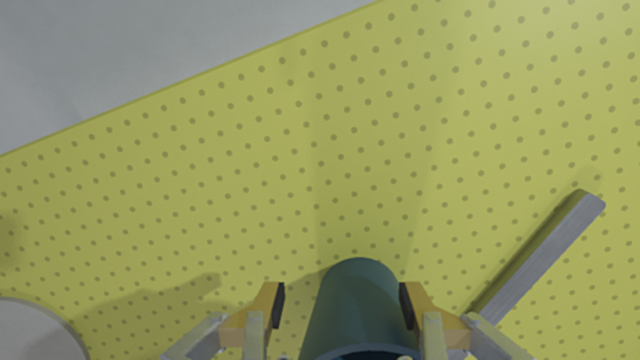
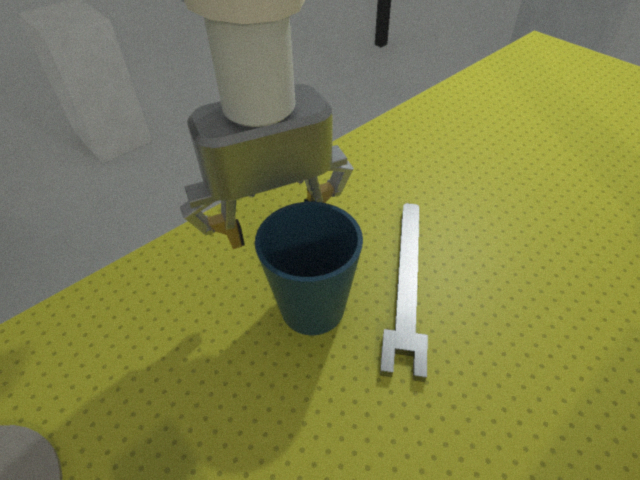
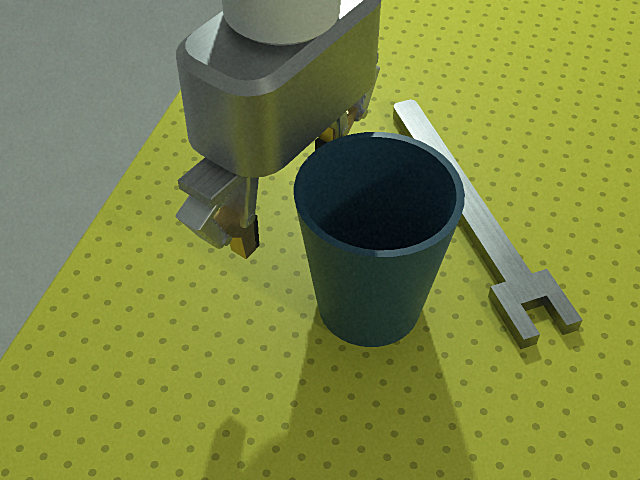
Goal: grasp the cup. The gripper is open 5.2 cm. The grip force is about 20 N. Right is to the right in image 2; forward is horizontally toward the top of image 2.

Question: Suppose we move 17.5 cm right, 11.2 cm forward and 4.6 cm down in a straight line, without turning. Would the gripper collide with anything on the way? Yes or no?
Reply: No
